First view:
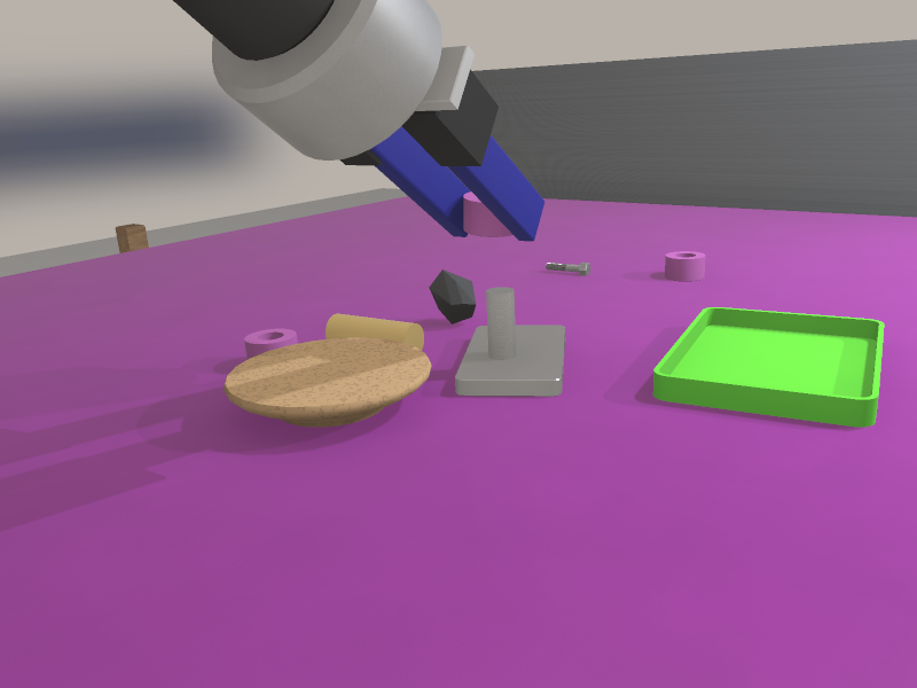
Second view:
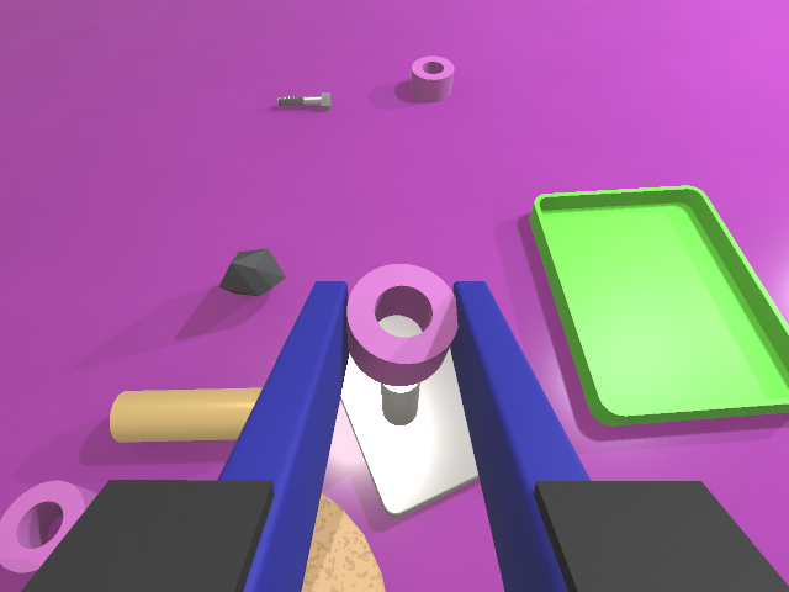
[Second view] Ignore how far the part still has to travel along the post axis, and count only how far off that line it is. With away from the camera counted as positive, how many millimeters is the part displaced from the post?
-4 mm
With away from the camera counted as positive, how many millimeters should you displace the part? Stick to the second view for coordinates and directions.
4 mm
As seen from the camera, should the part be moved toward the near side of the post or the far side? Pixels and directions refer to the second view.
far
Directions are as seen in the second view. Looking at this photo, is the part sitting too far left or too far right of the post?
It's sitting too far left.
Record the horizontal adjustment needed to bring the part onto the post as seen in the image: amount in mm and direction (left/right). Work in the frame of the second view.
1 mm right
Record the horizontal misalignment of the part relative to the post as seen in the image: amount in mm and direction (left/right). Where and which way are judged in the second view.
1 mm left
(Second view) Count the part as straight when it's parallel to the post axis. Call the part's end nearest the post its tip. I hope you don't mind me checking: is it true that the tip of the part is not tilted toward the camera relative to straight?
Yes
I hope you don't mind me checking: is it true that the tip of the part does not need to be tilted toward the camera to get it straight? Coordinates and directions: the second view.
No
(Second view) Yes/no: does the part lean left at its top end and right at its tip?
no
